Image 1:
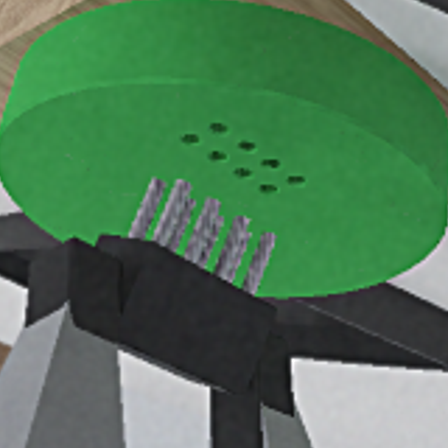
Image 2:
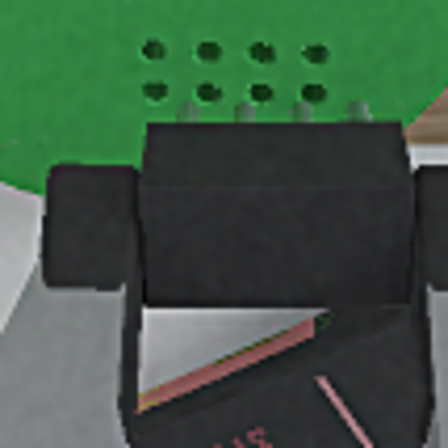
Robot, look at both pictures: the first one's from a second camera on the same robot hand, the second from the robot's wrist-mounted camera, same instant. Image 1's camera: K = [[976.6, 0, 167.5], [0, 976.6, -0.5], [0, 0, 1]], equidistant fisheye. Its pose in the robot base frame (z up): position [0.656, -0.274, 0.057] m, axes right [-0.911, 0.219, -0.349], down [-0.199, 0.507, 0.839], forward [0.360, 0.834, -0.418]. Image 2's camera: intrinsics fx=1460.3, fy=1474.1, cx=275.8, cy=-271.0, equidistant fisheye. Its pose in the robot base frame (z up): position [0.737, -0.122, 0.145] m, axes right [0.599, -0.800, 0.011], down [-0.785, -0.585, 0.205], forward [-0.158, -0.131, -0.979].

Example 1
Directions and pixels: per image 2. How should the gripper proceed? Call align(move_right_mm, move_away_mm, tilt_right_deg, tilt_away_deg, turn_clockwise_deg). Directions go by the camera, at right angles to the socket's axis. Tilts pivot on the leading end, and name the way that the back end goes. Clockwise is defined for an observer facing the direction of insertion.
align(-3.7, 0.1, 0, 17, 1)
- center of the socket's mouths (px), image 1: (245, 161)
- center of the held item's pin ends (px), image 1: (215, 208)
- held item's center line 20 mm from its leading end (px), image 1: (155, 356)
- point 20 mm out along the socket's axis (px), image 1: (222, 302)
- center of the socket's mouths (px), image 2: (234, 74)
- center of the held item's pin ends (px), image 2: (273, 136)
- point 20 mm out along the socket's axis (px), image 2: (230, 226)
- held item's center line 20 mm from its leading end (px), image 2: (277, 246)
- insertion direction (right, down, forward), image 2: [-0.01, -0.45, 0.89]
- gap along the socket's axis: 8.7 mm
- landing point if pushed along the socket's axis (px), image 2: (272, 74)
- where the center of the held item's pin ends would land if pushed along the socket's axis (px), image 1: (226, 149)
